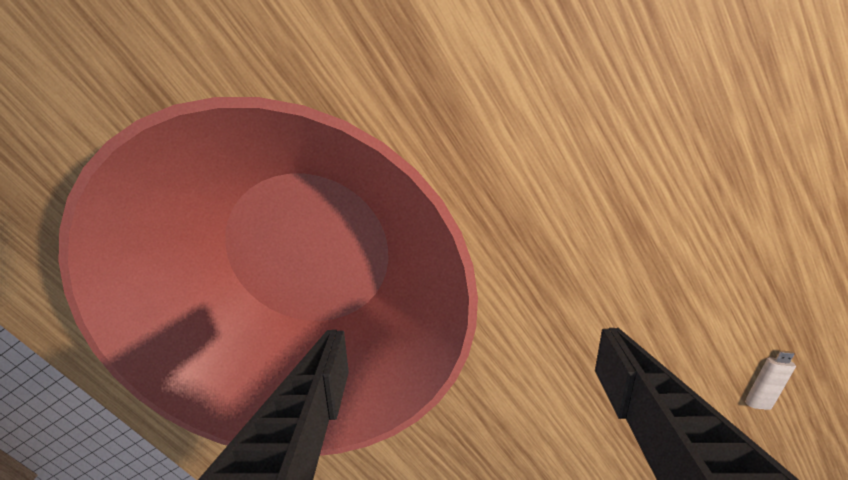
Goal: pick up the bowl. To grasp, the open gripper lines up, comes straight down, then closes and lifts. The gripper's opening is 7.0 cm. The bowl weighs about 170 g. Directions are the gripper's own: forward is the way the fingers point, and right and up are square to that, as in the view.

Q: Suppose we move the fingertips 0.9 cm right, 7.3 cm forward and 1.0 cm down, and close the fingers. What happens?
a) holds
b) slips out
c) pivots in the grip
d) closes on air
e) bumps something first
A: c

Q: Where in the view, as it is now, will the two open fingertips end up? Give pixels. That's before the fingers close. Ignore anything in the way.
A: (397, 264) and (557, 263)

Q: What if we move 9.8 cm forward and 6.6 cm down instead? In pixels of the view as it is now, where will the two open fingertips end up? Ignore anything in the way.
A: (390, 335) and (518, 334)
